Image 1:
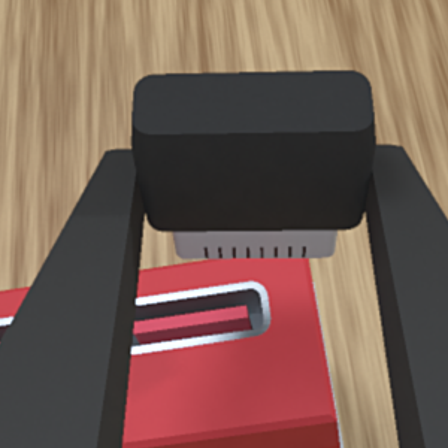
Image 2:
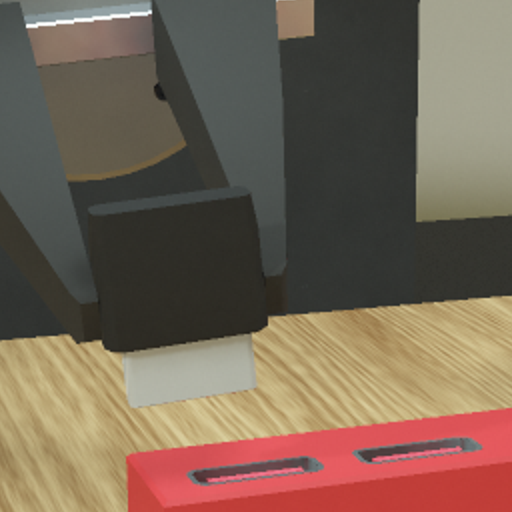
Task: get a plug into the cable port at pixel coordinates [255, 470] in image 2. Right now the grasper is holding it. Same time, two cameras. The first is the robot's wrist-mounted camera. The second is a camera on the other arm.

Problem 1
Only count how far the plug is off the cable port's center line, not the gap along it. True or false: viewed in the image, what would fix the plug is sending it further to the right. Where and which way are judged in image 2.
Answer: True
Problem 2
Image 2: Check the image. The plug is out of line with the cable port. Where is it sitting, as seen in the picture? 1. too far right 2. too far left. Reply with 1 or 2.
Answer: 2
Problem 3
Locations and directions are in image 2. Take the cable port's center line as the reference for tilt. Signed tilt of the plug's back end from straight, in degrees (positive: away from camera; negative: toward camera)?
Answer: -1.8°
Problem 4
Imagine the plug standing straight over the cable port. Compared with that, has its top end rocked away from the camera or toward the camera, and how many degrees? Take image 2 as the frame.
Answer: Toward the camera, 1.8 degrees.
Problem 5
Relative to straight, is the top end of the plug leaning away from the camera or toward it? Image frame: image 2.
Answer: It leans 1.8 degrees toward the camera.
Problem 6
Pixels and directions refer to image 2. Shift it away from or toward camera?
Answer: Away
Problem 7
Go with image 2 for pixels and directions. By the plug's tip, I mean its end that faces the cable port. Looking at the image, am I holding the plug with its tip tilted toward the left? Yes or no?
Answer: No
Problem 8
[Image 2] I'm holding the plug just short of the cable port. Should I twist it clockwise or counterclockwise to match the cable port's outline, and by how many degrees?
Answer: Counterclockwise, 6.3 degrees.
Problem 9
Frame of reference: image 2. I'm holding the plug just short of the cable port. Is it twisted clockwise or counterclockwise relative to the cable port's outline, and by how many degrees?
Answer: Clockwise, 6.3 degrees.
